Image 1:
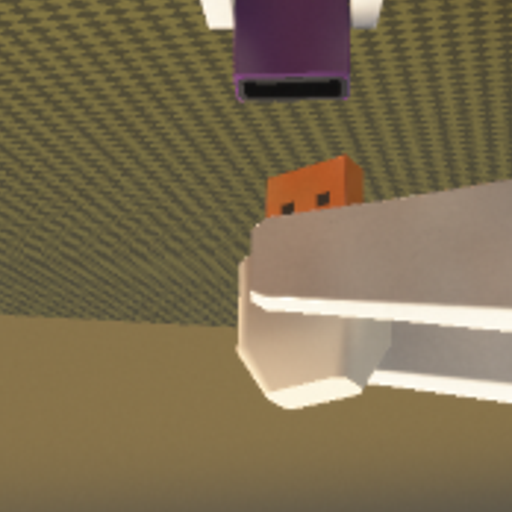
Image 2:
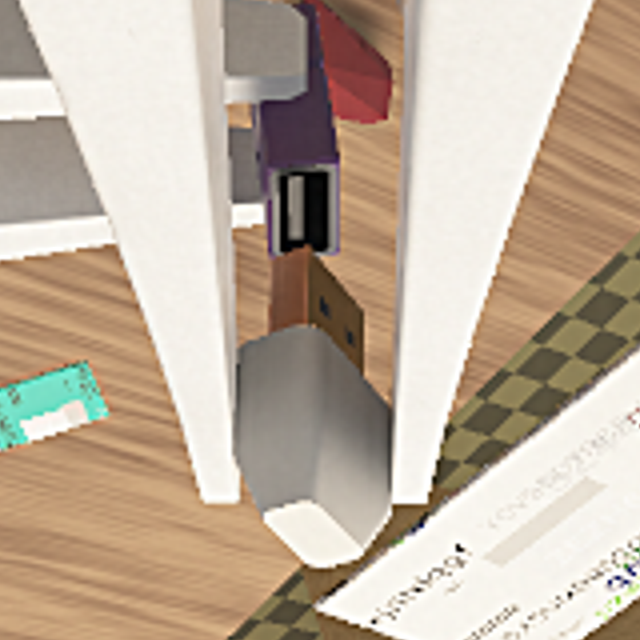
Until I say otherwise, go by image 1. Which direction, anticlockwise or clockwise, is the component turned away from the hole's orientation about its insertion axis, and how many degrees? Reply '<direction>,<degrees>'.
anticlockwise,29
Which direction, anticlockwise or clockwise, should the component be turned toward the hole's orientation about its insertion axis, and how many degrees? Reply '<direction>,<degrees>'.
clockwise,29
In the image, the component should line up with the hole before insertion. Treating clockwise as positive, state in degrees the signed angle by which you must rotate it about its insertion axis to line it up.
+29°
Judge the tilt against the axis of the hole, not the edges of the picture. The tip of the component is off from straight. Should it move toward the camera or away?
toward
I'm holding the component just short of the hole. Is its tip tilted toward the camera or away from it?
Away from the camera.
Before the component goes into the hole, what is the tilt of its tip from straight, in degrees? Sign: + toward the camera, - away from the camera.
-7°
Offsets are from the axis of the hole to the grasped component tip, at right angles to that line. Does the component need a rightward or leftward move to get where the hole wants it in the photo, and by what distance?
Leftward, 2.9 mm
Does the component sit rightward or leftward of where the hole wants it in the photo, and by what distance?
Rightward, 2.9 mm
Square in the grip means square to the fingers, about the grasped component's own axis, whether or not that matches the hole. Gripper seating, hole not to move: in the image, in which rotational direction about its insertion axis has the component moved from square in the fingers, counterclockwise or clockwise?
Counterclockwise
